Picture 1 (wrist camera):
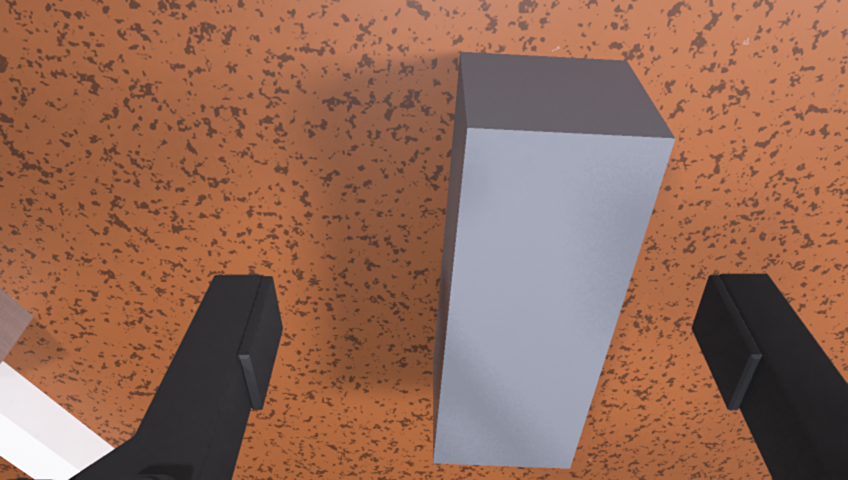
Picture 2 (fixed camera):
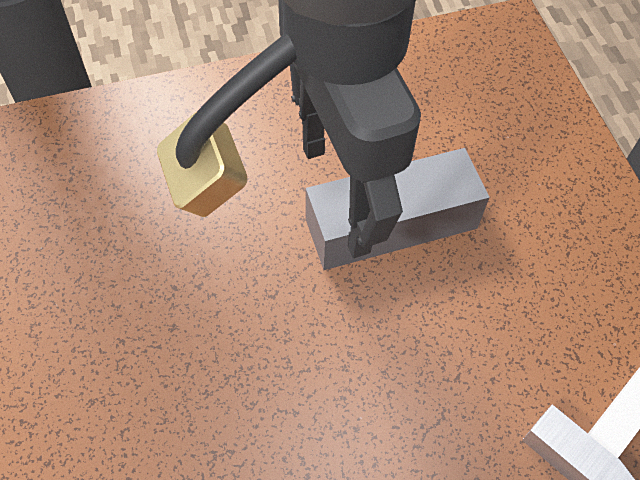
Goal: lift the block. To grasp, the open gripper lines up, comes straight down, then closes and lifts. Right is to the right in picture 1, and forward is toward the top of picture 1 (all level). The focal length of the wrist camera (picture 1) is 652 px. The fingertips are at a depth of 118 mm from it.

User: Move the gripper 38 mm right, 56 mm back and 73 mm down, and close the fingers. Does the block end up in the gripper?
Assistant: No.

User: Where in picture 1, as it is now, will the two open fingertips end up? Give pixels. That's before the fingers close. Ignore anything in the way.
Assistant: [461, 277] and [698, 276]

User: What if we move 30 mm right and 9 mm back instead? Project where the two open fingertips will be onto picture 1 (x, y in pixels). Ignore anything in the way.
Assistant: [445, 338] and [847, 338]

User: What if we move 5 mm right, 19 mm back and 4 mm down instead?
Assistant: [317, 357] and [691, 357]
